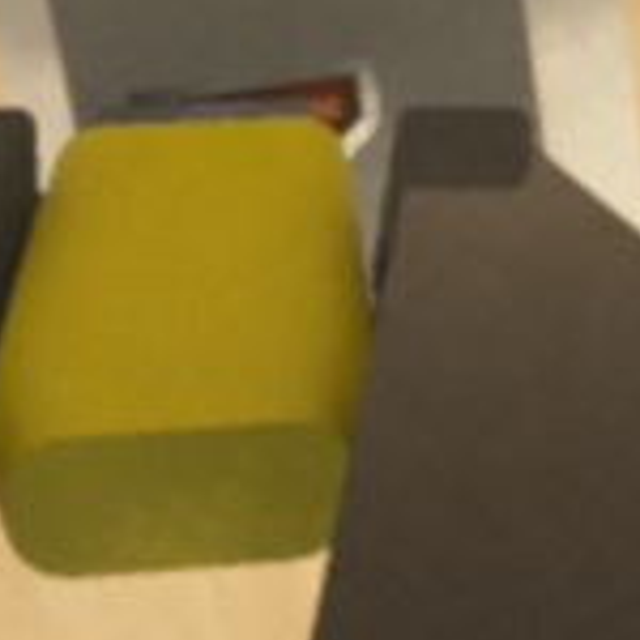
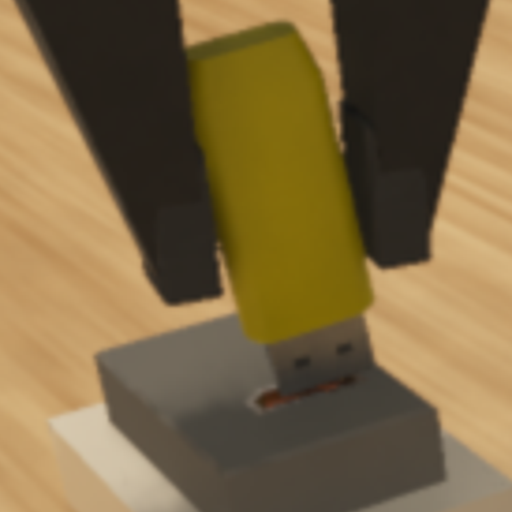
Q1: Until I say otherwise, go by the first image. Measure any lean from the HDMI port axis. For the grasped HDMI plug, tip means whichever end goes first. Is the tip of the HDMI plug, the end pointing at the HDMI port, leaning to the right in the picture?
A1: No
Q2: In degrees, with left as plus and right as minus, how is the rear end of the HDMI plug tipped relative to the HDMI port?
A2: -5°
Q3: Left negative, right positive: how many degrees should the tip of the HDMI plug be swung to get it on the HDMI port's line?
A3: 5°
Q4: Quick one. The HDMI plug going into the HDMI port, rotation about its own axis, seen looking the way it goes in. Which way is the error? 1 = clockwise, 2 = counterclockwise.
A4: 1
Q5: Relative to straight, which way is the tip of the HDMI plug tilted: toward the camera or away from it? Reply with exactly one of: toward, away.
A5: away
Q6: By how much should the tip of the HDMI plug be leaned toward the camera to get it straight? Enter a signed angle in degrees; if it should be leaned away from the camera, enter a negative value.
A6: 3°
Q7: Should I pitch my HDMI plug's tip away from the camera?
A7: No.
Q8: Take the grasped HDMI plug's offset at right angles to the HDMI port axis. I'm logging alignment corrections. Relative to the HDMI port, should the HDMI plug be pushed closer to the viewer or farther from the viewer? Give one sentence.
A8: It should be pushed closer to the viewer.
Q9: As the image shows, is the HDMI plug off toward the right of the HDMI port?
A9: No
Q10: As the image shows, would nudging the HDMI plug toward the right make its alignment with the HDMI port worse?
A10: No
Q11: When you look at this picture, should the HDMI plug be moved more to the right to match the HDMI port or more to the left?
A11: right
